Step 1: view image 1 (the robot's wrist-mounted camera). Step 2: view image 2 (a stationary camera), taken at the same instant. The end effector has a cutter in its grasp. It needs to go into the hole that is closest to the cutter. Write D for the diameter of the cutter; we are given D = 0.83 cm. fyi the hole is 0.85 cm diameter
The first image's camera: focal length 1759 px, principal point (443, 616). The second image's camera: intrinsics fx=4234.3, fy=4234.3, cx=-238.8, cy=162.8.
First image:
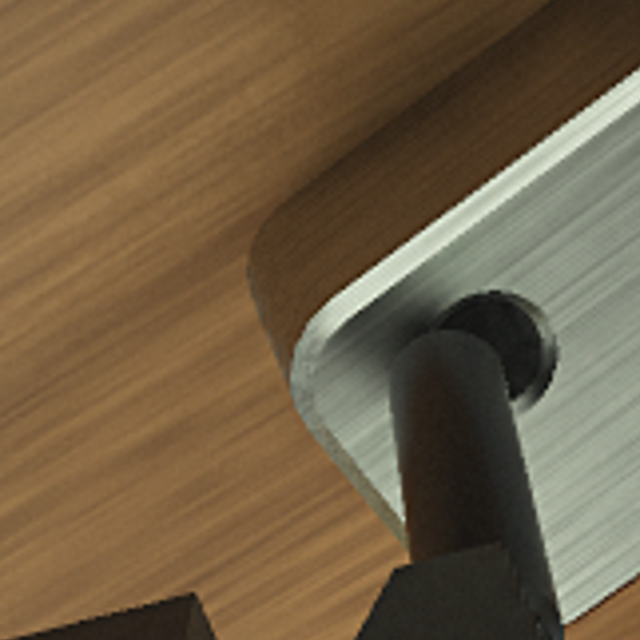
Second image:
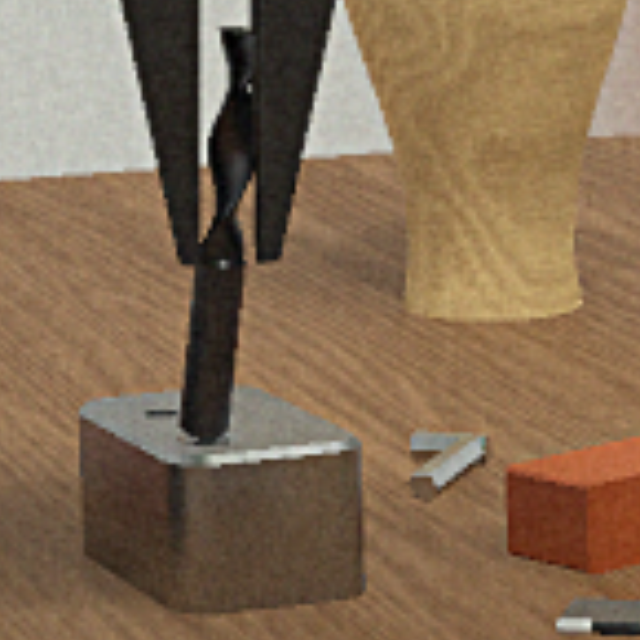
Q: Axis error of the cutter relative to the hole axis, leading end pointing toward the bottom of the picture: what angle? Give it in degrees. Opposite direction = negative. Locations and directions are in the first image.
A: -9
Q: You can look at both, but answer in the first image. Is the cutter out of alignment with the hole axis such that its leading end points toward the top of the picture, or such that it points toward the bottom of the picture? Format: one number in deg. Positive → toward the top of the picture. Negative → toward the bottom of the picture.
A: 9
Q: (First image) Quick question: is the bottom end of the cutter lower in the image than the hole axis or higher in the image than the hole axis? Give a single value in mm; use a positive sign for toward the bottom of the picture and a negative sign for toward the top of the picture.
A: 0.2
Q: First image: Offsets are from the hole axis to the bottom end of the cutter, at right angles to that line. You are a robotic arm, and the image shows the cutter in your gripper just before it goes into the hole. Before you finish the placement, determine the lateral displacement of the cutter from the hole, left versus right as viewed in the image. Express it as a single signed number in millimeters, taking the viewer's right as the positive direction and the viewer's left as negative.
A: -3.7 mm
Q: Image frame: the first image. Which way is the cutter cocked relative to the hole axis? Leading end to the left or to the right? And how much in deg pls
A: right, 7 degrees
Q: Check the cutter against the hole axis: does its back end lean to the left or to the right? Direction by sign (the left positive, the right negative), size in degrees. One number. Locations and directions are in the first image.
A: 7
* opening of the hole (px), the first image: (489, 359)
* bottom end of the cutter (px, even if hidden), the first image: (444, 376)
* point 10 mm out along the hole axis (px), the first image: (525, 411)
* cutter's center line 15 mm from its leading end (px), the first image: (466, 494)
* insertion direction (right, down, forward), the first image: [-0.22, -0.47, 0.85]
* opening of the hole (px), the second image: (207, 438)
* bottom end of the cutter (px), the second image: (203, 431)
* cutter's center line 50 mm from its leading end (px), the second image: (233, 140)
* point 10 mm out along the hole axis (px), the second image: (205, 378)
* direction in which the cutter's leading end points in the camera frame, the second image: [-0.06, 0.95, 0.31]
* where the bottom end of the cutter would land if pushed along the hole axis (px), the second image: (203, 443)
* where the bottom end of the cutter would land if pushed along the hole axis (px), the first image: (438, 366)
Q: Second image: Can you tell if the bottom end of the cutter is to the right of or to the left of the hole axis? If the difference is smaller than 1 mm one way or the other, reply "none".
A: none
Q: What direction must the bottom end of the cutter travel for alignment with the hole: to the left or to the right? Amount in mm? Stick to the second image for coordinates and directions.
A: right, 0.6 mm
